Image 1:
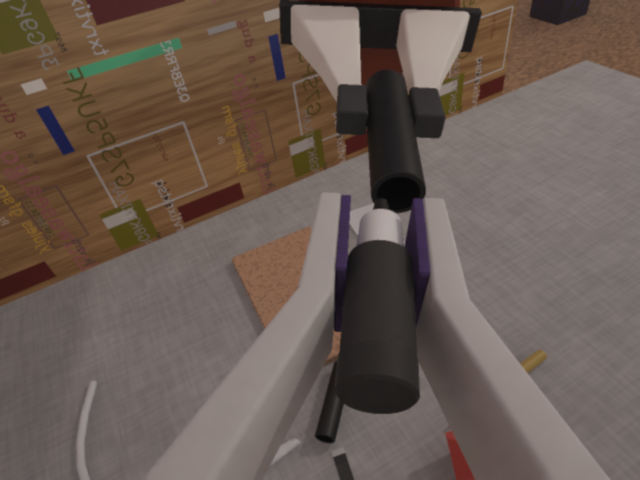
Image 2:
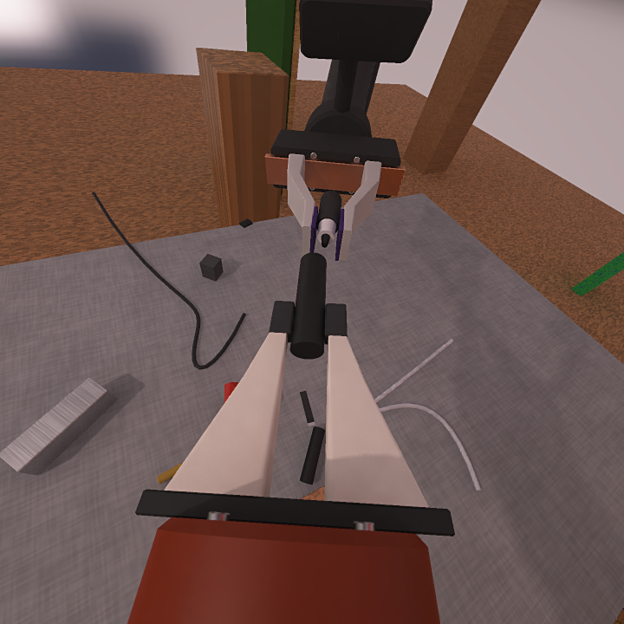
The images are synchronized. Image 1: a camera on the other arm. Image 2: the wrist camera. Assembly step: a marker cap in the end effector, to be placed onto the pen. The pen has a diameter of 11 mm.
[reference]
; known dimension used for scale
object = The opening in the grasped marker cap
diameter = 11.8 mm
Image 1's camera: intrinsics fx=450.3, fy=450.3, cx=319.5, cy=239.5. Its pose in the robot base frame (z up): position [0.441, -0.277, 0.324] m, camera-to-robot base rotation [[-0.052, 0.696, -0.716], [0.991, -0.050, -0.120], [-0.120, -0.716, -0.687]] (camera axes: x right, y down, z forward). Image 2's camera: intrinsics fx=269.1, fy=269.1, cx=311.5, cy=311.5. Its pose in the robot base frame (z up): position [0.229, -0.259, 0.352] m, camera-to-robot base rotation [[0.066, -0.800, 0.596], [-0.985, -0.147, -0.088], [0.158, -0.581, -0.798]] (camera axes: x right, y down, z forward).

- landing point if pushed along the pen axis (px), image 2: (315,251)
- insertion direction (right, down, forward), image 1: [-0.11, 0.72, -0.69]
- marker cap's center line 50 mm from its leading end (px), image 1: (386,100)
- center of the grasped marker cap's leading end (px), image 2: (313,262)
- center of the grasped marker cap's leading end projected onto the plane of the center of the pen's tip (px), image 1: (398,219)
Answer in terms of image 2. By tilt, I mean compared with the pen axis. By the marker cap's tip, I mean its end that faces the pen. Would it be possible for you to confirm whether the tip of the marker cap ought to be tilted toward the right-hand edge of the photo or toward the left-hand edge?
It ought to be tilted toward the right-hand edge.
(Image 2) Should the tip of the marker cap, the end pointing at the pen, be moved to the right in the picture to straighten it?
Yes
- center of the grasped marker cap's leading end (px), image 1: (398,194)
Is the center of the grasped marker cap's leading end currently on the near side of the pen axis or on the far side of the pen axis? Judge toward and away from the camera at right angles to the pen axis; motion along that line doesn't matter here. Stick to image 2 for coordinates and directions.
far side
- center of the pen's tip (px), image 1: (381,203)
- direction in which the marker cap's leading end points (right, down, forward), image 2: [0.05, -0.78, 0.62]
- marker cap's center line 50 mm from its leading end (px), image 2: (308,335)
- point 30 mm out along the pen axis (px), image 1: (382,135)
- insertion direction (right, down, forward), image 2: [0.12, -0.77, 0.63]
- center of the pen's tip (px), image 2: (324,245)
